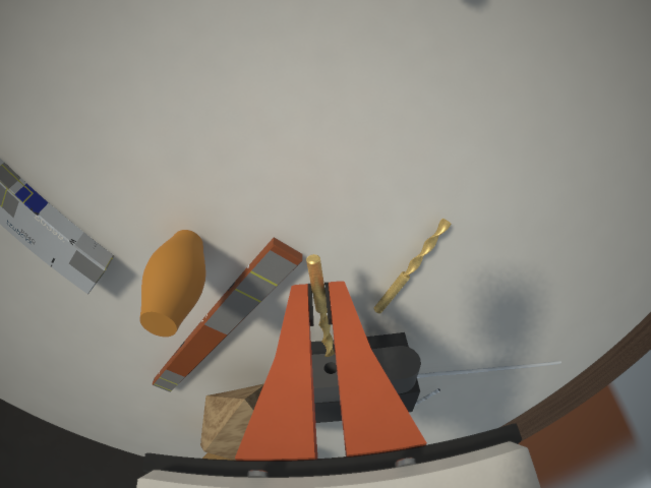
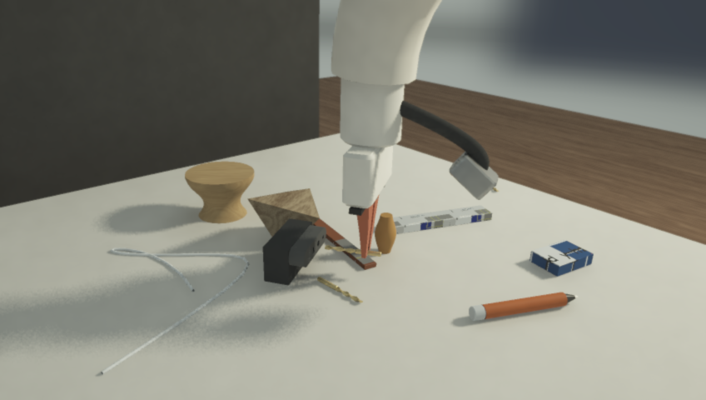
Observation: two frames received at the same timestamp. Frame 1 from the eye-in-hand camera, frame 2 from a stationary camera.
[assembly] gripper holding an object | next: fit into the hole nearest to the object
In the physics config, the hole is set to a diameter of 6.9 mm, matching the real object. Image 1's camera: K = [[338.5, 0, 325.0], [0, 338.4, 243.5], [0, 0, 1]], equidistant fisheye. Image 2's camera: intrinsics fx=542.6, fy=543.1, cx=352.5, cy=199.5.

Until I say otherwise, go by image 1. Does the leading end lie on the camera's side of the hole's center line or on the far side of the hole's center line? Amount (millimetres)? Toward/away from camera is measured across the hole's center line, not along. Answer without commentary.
Far side, 3.1 mm
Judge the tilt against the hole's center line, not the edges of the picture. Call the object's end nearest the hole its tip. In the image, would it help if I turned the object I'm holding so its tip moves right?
No
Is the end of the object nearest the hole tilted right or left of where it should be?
right
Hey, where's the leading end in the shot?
(329, 354)
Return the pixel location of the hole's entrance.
(330, 368)
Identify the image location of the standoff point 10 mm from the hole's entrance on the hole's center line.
(330, 357)
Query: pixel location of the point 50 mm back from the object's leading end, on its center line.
(316, 279)
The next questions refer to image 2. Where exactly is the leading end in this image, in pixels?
(325, 247)
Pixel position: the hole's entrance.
(318, 243)
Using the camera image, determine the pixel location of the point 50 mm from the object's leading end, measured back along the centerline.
(371, 253)
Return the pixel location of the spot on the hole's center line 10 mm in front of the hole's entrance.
(327, 244)
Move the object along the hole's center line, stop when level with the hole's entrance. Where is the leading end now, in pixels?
(318, 246)
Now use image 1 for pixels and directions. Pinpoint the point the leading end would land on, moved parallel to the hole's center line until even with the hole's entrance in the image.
(330, 362)
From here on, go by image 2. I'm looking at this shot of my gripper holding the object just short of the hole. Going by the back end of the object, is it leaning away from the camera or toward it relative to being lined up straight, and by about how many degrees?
Away from the camera, 3°
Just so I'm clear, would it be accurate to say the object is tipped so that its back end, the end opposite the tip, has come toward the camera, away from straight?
No
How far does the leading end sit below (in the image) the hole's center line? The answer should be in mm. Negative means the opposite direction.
2.7
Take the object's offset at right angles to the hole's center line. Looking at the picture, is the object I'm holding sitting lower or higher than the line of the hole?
lower
